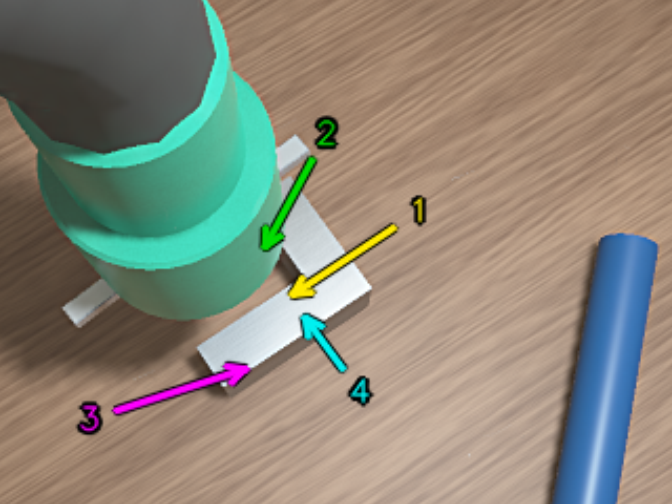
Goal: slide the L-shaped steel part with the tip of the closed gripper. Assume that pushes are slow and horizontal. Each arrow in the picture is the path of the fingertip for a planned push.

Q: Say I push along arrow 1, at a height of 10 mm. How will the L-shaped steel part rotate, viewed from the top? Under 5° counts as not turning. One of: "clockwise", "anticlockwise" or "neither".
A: neither
